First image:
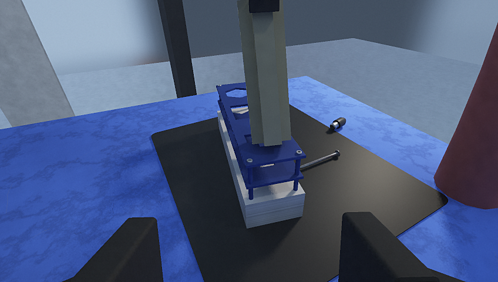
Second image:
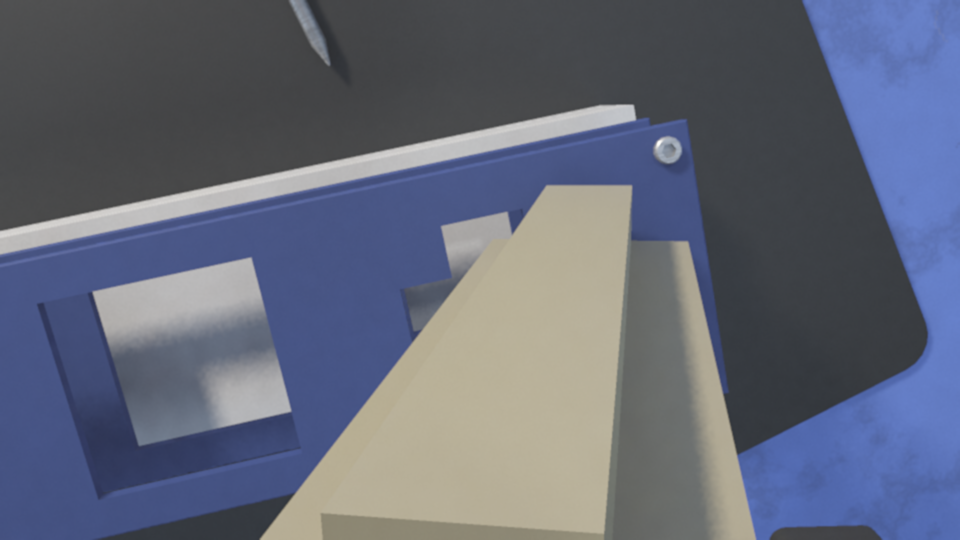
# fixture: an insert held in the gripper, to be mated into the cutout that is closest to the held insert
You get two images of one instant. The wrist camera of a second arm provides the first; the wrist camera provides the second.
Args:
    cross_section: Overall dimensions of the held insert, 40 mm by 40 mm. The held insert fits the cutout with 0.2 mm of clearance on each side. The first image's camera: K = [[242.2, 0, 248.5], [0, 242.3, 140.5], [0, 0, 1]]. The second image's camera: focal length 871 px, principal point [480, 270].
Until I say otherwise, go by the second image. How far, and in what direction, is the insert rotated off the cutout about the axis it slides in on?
10.2 degrees clockwise
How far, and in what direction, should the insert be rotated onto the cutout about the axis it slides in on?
10.2 degrees counterclockwise
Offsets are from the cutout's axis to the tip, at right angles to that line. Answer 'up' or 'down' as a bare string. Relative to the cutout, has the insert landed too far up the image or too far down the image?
up
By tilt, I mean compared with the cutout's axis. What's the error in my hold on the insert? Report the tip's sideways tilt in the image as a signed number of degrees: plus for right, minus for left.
16.1°
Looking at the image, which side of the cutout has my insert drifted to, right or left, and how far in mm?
Right, 17.8 mm
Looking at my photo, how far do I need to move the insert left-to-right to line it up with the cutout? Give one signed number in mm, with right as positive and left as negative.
-17.8 mm
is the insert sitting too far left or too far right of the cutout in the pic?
too far right
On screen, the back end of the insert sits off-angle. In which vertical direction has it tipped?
Down
